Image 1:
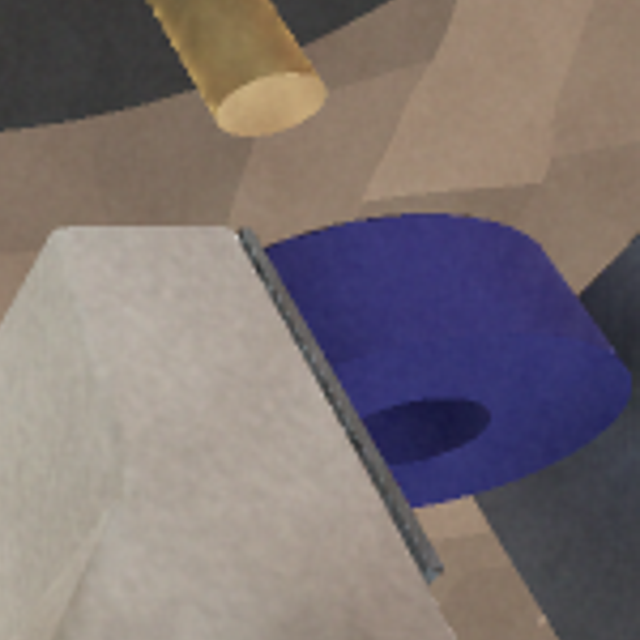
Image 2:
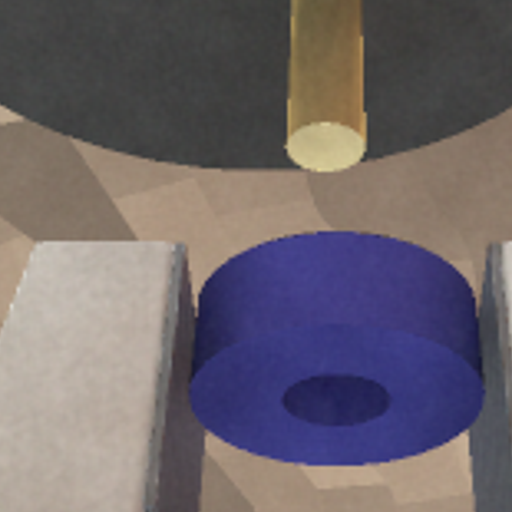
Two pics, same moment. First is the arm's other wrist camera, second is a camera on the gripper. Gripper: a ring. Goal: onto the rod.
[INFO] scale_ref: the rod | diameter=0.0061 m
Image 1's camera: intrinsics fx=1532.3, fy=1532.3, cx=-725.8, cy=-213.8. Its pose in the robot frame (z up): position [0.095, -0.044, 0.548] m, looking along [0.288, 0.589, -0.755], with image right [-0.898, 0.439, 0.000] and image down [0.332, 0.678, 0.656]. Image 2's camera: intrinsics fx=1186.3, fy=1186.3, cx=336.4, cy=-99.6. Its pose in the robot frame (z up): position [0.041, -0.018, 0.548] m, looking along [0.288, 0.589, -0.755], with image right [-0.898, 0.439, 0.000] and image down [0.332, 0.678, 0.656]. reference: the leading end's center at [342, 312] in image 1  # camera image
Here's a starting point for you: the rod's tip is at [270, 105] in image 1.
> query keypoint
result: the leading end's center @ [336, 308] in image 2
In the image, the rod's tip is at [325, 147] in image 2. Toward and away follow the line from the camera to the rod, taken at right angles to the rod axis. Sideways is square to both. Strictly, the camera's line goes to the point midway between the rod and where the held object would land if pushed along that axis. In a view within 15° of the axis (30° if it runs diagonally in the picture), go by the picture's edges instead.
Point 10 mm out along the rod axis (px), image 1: [360, 253]
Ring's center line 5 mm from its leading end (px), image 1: [391, 397]
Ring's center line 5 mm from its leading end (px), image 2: [336, 373]
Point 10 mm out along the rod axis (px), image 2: [324, 262]
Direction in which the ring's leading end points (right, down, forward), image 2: [0.00, -0.66, 0.76]
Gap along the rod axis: 11 mm
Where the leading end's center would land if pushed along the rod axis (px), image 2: [336, 185]
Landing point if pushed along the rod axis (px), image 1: [251, 153]
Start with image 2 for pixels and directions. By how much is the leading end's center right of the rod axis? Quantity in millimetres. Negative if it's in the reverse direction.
1
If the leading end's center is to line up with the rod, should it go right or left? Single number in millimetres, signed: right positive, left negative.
-1
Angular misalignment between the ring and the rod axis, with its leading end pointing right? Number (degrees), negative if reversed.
0
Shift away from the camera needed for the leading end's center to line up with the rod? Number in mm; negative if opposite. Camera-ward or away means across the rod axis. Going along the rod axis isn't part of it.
-5
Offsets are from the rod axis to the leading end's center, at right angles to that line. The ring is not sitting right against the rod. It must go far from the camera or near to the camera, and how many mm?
Near to the camera, by 5 mm.
